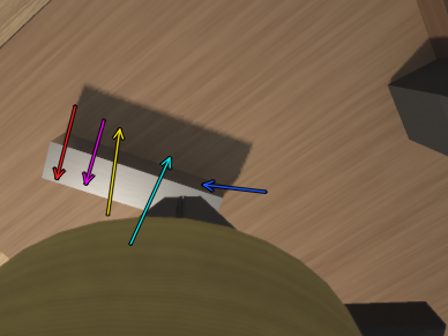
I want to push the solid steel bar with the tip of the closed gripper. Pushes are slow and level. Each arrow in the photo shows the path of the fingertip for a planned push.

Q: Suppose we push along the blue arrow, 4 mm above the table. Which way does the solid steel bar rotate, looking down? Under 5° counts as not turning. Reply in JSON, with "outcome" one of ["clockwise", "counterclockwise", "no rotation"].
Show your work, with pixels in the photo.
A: The push goes from (265, 191) to (203, 184).
In the photo, it goes mostly left.
The center of mass is at (137, 181). Projected to the push's height, it's at (139, 177).
The push's line passes through the center of mass.
Pushing left, through the center of mass, slides it with almost no turn.
Answer: {"outcome": "no rotation"}
